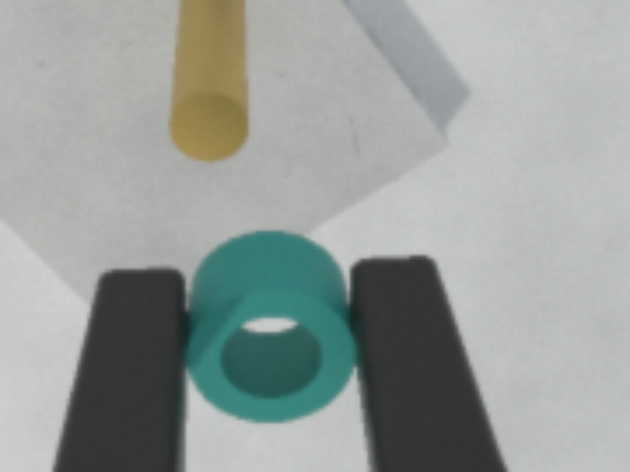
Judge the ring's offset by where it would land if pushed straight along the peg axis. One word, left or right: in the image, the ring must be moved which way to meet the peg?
left
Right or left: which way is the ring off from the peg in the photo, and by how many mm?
Right, 6.3 mm
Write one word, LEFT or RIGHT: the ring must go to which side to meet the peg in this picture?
LEFT
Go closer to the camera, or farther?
Closer.
